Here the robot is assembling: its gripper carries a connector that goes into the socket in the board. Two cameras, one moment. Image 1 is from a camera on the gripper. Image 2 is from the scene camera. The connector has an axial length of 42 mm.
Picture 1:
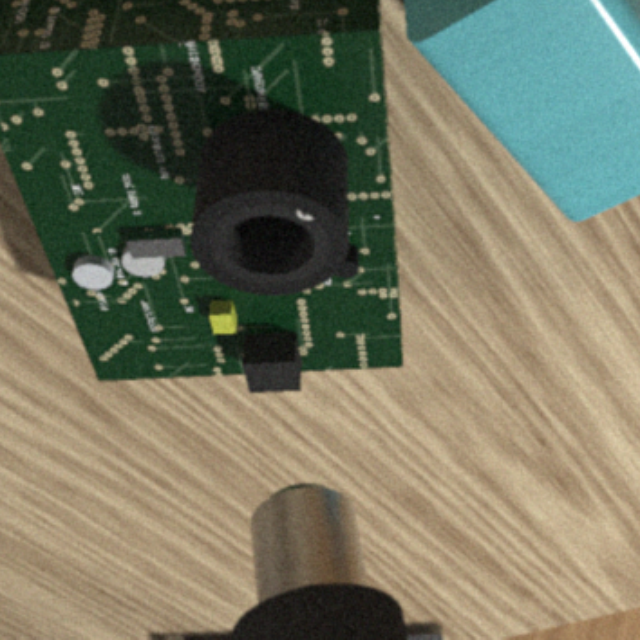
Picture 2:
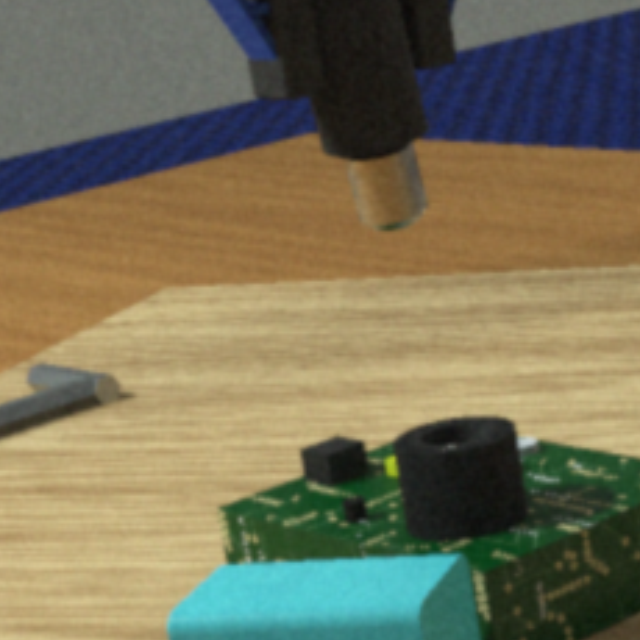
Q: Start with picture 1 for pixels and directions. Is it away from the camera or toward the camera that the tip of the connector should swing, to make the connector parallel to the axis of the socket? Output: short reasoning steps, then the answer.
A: If it were straight, the connector would be seen about 61° from end-on
It's seen about 57° from end-on
Its back end leans 61 - 57 = 4° toward the camera, so its tip points away from the camera
=> toward
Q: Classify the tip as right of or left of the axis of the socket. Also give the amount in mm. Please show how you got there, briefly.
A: Tip at (300, 504), socket at (269, 245)
Gap along the axis ≈ 37.1 mm
Pushed straight in, it lands at (307, 242)
Its miss has a component of 37.8 px right
Scale that way ≈ 7.79 px/mm
Offset = 37.8 / 7.79 = 4.9 mm
=> right, 4.9 mm
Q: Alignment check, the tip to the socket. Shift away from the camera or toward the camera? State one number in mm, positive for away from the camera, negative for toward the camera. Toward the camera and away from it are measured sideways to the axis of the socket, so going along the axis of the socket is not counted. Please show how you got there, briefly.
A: Picture 1: tip at (300, 504), socket at (269, 245)
Picture 2: tip at (396, 221), socket at (454, 434)
Let g be the gap along the axis, d the offset away from picture 1's camera, and s the offset to the right in picture 1
s ≈ 4.9 mm
In picture 1 it looks 27.1 mm out along the axis: 0.75 g + 0.66 d - 0.01 s = 27.1
In picture 2 it looks 34.7 mm out along the axis: 0.96 g + 0.24 d - 0.14 s = 34.7
Solving: g = 37.1 mm, d = -1.1 mm
=> 1.1
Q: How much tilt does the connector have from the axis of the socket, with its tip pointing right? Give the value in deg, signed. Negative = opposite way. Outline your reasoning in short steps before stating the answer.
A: Tip at (300, 504)
10 mm back along its center line: (312, 590)
If it were straight, that would be at (298, 595)
The difference has a component of 13.8 px right
At about 10.07 px/mm, that's 13.8 / 10.07 = 1.4 mm
Its back end leans asin(1.4 / 10) = 8° that way, so its tip points left
=> -8
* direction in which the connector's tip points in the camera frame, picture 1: [-0.14, -0.67, 0.73]
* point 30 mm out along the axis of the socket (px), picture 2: (426, 257)
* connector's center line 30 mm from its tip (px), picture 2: (351, 40)
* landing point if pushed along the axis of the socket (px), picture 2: (432, 443)
